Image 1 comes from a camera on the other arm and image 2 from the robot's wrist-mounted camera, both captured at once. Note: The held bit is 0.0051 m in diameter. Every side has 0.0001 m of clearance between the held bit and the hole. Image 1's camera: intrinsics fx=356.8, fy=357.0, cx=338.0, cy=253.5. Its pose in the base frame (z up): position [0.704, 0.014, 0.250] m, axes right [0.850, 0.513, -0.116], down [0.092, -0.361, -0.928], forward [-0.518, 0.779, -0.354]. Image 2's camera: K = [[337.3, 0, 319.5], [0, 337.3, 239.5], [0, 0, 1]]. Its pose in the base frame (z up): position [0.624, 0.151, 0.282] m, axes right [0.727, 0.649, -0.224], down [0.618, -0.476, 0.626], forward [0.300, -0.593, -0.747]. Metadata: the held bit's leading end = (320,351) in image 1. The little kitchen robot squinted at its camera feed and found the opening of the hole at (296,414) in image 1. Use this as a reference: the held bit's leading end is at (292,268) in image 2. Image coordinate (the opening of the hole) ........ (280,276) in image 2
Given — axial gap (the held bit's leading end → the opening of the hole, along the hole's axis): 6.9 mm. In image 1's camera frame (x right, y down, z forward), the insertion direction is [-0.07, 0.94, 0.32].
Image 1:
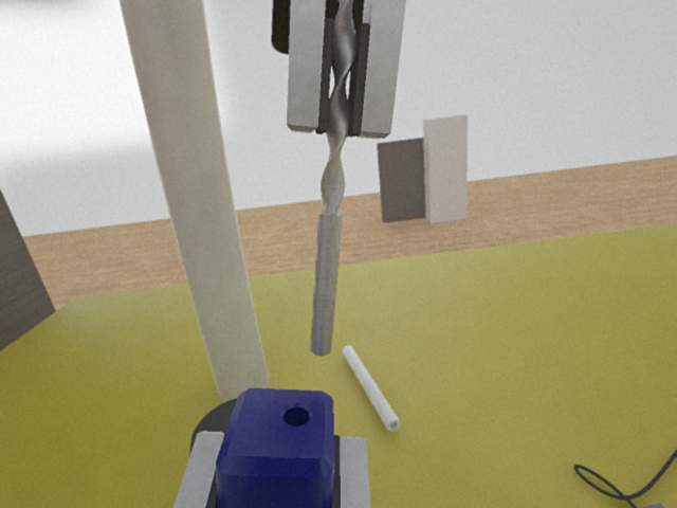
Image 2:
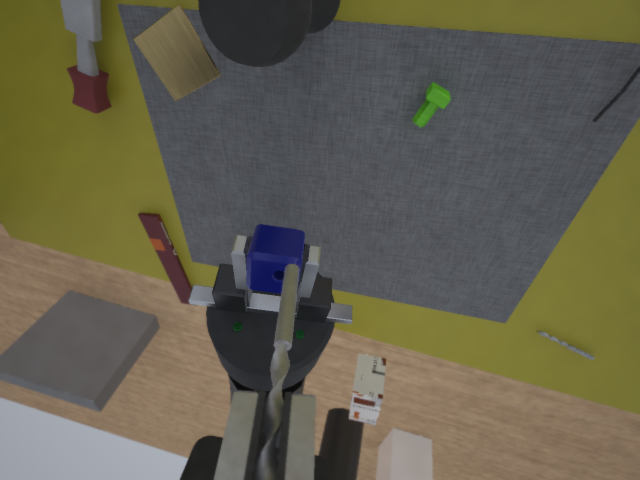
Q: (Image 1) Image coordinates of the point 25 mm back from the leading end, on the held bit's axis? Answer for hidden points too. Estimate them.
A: (328,247)
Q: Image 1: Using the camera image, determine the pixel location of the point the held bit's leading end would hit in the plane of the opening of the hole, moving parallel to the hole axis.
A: (319,375)
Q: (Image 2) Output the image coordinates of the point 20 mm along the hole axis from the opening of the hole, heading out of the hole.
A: (272,317)
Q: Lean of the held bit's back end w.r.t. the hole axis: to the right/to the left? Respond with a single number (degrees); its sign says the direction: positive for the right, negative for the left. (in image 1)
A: 0.4
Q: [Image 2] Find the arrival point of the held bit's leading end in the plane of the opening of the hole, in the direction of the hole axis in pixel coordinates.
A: (294,255)
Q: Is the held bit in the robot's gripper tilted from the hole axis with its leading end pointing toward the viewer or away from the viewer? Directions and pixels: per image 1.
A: toward
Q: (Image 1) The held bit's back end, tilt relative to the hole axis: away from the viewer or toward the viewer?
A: away
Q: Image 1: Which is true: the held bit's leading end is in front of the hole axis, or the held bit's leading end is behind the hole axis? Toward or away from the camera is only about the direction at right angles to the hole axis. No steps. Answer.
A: behind
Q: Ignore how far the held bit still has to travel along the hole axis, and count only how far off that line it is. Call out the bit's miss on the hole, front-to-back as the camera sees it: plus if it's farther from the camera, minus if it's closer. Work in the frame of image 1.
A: +12.4 mm
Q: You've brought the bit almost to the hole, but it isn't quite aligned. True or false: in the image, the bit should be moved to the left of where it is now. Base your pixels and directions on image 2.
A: True
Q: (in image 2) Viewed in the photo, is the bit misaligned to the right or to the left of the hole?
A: Right
